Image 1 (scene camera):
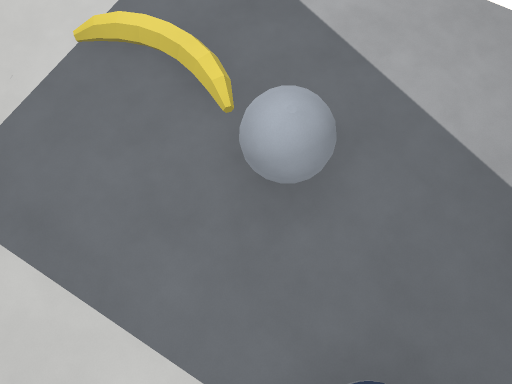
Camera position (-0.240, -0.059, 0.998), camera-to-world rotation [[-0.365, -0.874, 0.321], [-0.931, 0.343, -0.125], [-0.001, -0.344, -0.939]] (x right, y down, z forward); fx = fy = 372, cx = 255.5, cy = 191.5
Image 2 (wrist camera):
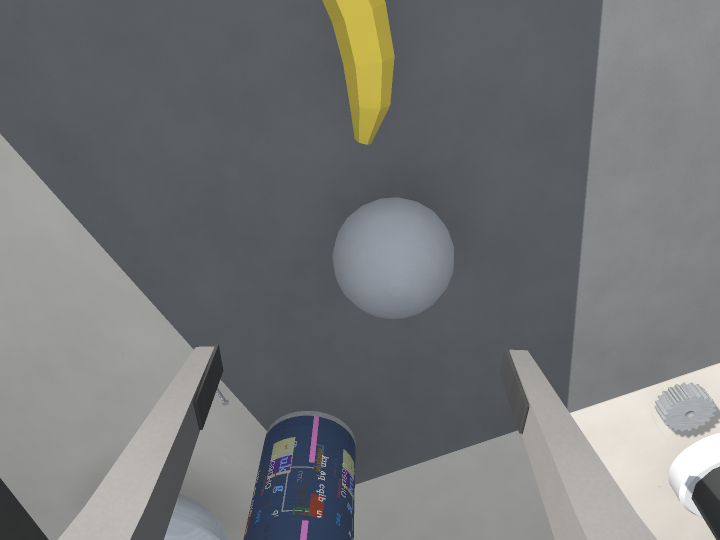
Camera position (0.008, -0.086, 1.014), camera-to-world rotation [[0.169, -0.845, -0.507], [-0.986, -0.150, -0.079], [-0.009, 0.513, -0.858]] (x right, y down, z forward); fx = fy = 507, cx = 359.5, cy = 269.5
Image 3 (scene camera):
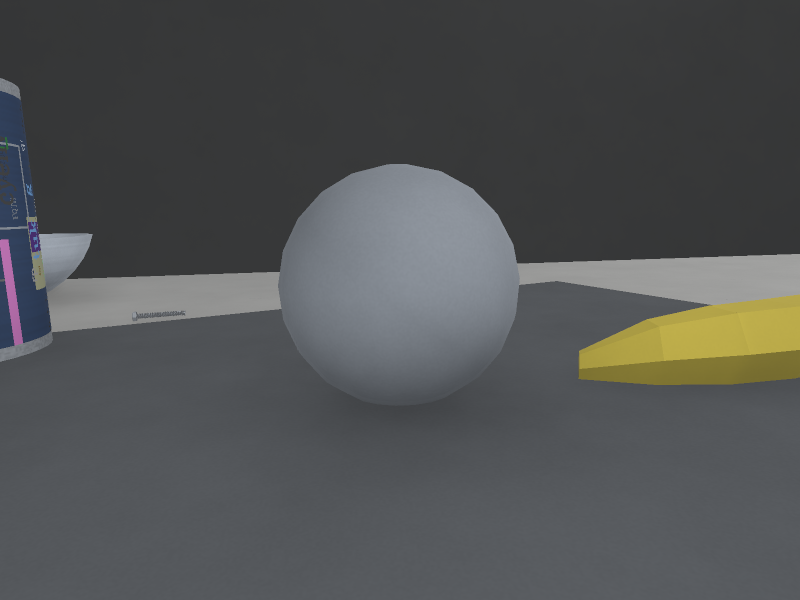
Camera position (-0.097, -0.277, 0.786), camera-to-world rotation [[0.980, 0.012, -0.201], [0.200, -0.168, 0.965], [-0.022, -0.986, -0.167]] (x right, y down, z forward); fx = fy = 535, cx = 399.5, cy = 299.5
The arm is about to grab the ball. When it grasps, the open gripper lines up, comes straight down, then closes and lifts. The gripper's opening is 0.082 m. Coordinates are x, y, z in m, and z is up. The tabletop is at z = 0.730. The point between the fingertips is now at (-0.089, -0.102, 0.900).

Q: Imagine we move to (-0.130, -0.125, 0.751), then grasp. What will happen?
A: It's held firmly, and lifts cleanly.

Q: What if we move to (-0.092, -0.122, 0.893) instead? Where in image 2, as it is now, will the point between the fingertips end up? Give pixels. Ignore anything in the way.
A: (424, 361)

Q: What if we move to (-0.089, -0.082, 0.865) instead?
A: (306, 284)
